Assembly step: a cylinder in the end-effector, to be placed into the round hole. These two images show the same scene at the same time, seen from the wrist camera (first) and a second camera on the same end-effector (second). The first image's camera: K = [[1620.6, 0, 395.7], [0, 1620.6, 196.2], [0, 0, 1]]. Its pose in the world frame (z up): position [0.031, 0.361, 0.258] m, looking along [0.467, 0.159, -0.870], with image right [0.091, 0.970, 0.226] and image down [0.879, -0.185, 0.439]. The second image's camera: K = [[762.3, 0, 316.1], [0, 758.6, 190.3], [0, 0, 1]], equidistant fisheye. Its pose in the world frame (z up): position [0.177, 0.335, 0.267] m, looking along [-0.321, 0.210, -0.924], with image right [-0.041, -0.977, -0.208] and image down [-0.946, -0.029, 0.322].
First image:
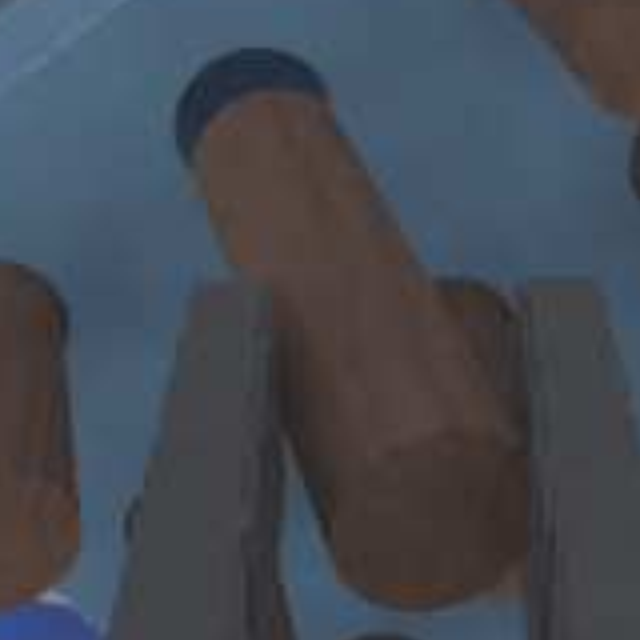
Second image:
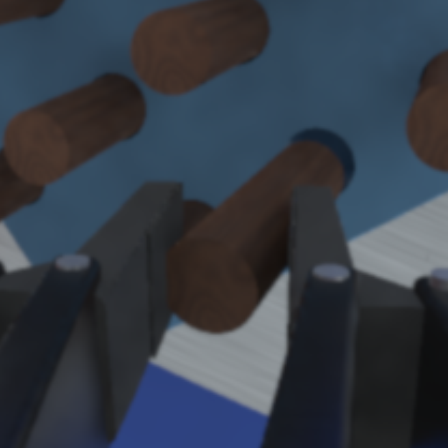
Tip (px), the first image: (271,161)
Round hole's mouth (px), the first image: (255,124)
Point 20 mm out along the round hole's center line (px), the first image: (281,193)
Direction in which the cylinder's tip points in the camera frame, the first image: [-0.27, -0.45, 0.85]
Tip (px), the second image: (308,176)
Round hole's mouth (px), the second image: (317,164)
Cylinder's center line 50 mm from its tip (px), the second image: (244,246)
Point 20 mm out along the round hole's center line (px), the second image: (301,187)
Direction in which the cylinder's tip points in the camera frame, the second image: [0.25, -0.30, 0.92]
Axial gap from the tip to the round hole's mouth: 11.1 mm
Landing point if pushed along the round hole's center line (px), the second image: (317,163)
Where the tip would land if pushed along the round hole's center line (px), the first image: (257,124)
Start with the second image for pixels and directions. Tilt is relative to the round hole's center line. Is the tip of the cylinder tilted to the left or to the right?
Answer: The tip is tilted to the right.
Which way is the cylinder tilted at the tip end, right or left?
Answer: Right
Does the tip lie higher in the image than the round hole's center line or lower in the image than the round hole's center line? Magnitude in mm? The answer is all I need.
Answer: Higher, 0.1 mm
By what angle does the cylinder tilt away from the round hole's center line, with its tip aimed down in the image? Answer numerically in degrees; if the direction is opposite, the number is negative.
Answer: 1
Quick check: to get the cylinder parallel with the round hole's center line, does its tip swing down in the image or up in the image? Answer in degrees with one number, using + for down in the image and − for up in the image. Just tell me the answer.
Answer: -1
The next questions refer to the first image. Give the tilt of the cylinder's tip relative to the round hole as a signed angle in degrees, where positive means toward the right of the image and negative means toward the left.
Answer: -2°
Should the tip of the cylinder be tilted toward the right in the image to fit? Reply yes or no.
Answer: yes
